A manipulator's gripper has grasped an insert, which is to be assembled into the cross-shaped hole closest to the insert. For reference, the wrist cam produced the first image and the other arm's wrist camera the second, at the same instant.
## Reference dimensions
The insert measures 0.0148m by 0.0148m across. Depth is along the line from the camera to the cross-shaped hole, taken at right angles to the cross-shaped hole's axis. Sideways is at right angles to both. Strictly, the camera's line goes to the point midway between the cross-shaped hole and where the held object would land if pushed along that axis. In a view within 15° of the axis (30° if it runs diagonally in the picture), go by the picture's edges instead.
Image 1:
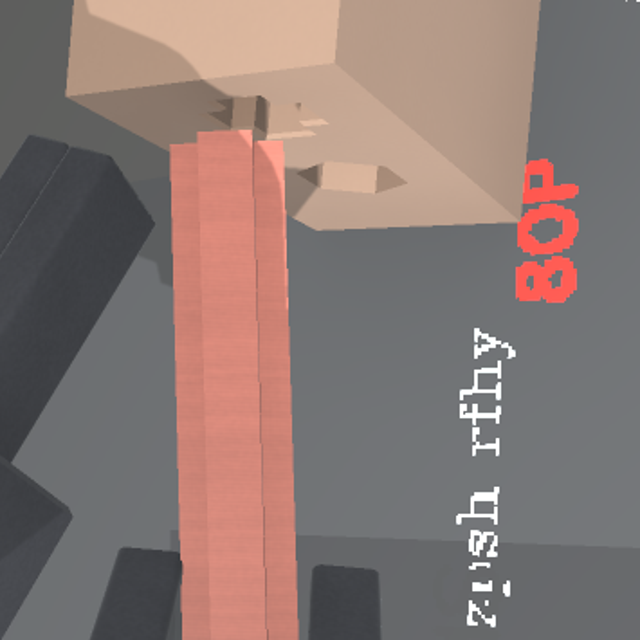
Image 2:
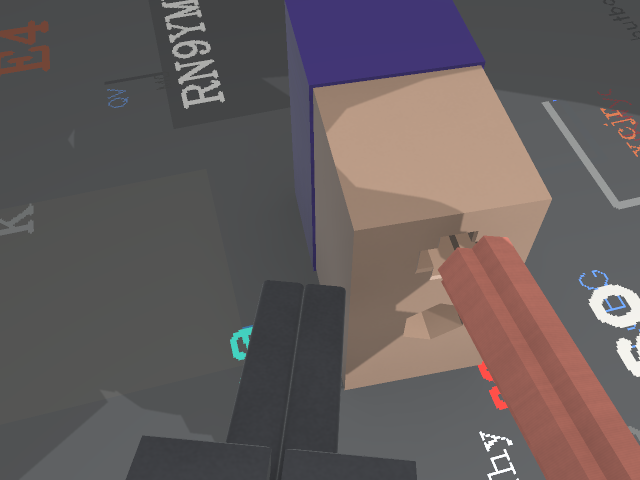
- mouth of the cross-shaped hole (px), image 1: (263, 118)
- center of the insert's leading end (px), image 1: (228, 151)
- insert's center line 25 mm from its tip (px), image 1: (233, 336)
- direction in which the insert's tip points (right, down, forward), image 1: [-0.03, -1.00, 0.05]
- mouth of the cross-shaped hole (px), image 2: (453, 256)
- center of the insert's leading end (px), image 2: (473, 259)
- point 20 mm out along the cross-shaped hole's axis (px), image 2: (483, 335)
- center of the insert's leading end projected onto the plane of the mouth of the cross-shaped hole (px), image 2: (462, 231)
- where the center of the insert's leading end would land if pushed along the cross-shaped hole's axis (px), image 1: (232, 96)

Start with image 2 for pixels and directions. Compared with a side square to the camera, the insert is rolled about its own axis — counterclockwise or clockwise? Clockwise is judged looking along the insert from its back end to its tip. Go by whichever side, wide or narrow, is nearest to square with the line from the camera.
counterclockwise

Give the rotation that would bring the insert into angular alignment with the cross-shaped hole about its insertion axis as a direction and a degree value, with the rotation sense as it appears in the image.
anticlockwise 28 deg

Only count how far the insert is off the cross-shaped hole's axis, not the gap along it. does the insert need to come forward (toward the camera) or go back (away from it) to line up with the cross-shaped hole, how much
back, 8.3 mm

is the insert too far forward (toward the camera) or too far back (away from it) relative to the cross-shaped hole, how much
too far forward, 8.3 mm

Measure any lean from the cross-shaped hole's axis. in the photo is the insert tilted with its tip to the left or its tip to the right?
left

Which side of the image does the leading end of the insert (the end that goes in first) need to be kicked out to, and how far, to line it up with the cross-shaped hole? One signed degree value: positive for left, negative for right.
-7°

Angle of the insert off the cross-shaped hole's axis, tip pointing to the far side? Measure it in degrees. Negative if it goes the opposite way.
-3

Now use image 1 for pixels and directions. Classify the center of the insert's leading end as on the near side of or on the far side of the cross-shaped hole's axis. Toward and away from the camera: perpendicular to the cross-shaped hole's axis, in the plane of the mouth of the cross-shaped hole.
near side

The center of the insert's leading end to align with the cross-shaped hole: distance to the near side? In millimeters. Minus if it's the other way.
-7.9
